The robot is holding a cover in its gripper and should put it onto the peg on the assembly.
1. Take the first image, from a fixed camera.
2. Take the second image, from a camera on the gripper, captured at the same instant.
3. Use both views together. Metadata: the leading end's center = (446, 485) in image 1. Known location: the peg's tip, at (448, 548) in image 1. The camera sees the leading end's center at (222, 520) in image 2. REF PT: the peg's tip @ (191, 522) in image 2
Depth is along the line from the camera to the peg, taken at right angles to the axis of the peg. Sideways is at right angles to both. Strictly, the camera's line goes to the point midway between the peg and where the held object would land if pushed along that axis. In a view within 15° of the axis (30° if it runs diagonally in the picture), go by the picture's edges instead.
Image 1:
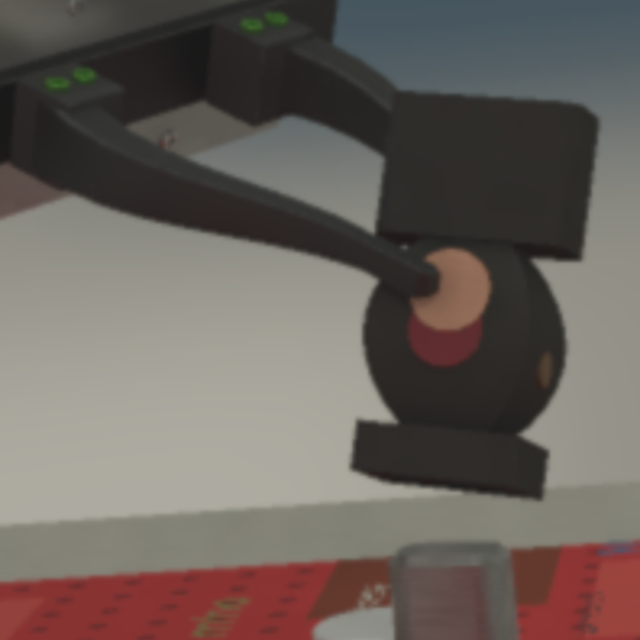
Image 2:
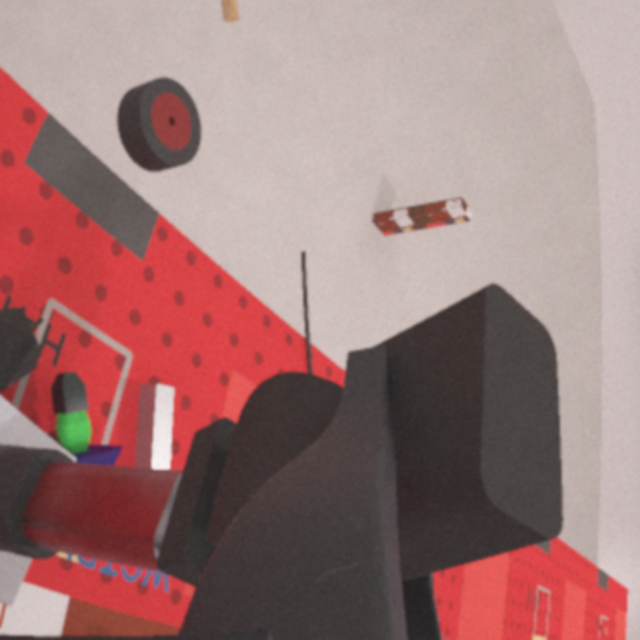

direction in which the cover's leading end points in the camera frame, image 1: [-0.13, 0.98, -0.13]
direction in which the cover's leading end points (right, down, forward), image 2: [-0.72, 0.46, 0.51]
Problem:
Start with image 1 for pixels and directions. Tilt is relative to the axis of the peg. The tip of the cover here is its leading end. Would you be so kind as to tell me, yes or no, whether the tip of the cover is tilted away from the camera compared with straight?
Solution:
No
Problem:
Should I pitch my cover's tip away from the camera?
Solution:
Yes.
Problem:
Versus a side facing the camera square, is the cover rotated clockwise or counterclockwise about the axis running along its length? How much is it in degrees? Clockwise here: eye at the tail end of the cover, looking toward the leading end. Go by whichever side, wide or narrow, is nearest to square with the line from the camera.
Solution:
17° clockwise
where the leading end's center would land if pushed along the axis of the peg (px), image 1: (452, 543)
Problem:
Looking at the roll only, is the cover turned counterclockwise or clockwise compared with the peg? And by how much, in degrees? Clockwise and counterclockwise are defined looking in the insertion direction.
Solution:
0°
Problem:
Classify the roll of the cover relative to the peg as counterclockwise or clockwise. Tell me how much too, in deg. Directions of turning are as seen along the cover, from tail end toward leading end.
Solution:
0°
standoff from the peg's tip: 12.4 mm
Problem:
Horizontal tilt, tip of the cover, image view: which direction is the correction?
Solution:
Right
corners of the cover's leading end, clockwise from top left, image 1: (346, 469), (513, 487), (545, 501), (384, 483)
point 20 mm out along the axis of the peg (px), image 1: (439, 453)
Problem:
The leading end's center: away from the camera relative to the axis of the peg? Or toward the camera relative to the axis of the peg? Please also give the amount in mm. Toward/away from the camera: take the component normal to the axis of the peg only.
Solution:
3.7 mm away
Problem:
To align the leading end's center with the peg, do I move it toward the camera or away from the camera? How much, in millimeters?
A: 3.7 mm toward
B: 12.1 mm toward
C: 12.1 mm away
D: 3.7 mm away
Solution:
A
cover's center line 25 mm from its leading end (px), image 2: (294, 495)
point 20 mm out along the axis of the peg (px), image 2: (258, 528)
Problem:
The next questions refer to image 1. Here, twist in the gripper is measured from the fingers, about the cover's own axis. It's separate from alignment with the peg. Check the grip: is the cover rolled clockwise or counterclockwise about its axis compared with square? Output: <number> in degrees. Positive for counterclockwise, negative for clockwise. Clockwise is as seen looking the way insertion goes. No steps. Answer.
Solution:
25
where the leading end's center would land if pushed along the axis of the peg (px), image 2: (181, 516)
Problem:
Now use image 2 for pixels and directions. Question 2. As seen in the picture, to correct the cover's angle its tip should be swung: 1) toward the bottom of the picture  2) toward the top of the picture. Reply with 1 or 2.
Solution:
2
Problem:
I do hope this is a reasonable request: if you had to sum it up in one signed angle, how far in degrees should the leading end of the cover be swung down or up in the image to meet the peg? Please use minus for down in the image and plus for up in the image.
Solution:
+14°
